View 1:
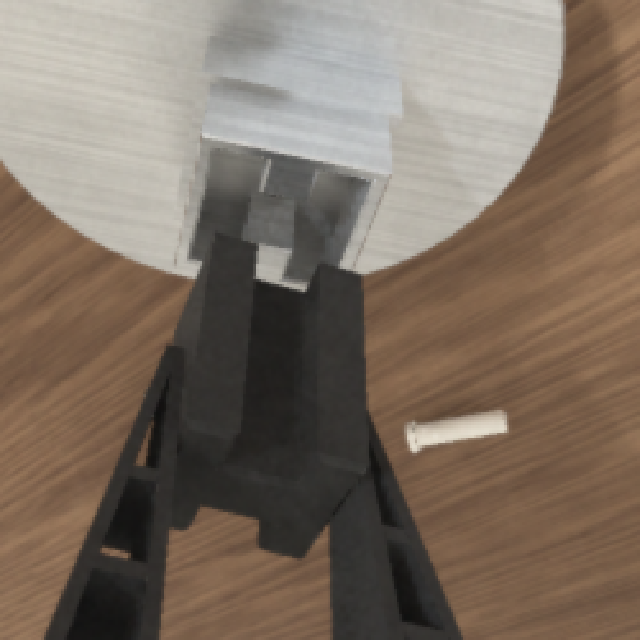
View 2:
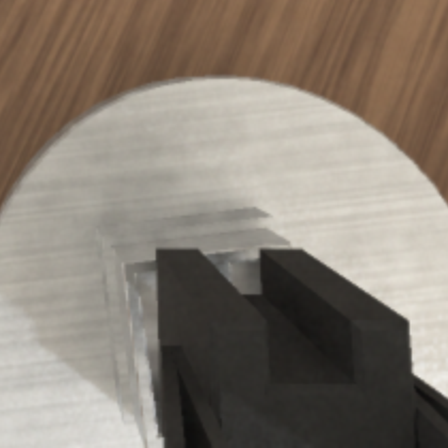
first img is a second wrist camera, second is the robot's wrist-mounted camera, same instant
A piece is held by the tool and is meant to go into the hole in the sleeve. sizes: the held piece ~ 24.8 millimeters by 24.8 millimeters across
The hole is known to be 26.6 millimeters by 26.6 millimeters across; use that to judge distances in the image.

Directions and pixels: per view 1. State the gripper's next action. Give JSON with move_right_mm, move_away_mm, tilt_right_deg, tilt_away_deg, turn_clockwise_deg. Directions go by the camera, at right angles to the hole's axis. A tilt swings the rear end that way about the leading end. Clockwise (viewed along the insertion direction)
{"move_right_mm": 0.8, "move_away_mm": -6.7, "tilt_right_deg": 0, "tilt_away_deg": 2, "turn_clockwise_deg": -6}
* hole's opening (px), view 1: [276, 223]
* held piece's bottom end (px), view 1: [265, 300]
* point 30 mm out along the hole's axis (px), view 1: [264, 364]
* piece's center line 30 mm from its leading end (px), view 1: [252, 455]
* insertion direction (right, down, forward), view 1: [0.07, -0.63, 0.78]
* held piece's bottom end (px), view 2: [230, 325]
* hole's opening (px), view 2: [220, 344]
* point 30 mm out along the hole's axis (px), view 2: [275, 416]
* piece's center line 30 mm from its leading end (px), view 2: [296, 407]
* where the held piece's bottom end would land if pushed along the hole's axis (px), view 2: [213, 305]
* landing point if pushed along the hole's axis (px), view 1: [269, 250]
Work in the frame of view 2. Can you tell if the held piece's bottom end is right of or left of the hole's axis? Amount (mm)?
left, 1.0 mm
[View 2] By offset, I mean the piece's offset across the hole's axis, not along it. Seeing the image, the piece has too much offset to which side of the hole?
The left
